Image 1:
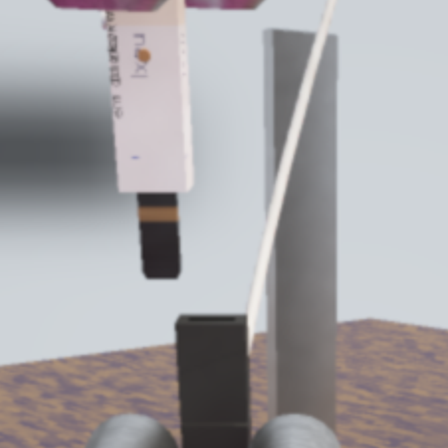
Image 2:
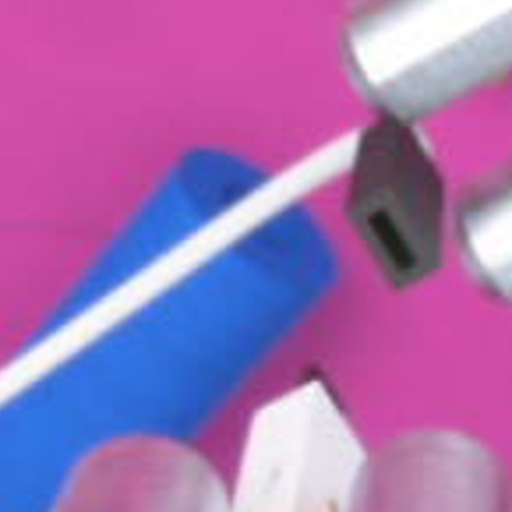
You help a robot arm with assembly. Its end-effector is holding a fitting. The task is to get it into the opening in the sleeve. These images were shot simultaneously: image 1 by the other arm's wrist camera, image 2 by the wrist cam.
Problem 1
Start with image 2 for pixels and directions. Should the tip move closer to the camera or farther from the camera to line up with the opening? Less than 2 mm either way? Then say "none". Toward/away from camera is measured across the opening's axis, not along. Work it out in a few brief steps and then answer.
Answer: Image 2: tip at (324, 384), opening at (392, 240)
Image 1: tip at (162, 278), opening at (211, 319)
Let g be the gap along the axis, d the offset away from image 2's camera, and s the offset to the right in image 2
s ≈ -3.5 mm
In image 2 it looks 12.1 mm out along the axis: 0.31 g + 0.95 d + 0.03 s = 12.1
In image 1 it looks 5.1 mm out along the axis: 0.96 g + 0.2 d - 0.18 s = 5.1
Solving: g = 2.1 mm, d = 12.2 mm
Answer: Closer

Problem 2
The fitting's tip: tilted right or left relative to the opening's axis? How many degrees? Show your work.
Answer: Tip at (324, 384)
20 mm back along its center line: (304, 490)
If it were straight, that would be at (304, 490)
The difference has a component of 0.0 px left
At about 14.11 px/mm, that's 0.0 / 14.11 = 0.0 mm
Its rear end leans asin(0.0 / 20) = 0° that way
Answer: 0°

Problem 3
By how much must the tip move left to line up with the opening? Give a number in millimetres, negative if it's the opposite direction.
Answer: -3.5
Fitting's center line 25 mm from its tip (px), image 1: (149, 59)
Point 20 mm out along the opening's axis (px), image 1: (203, 136)
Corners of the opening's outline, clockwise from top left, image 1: (189, 317), (235, 317), (234, 321), (187, 321)
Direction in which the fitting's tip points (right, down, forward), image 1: [0.00, 0.92, 0.39]
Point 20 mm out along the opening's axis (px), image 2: (381, 330)
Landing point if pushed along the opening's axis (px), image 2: (325, 375)
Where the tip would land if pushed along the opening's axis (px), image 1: (163, 295)

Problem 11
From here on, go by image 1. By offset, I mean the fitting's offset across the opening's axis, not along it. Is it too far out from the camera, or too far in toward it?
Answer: Too far out from the camera, 11.5 mm.

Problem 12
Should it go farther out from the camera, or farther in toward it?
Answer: Farther in toward the camera, 11.5 mm.
